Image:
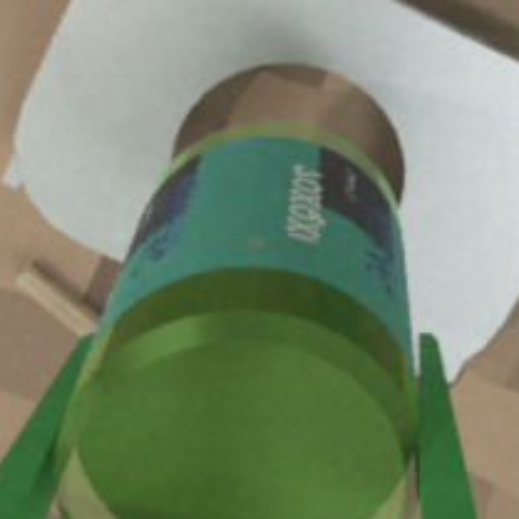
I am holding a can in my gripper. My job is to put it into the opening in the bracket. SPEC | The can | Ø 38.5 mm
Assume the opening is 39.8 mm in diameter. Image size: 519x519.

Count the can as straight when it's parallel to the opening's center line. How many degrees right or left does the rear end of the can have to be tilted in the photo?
3° left.
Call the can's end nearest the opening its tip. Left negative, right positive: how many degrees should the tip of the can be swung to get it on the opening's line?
3°
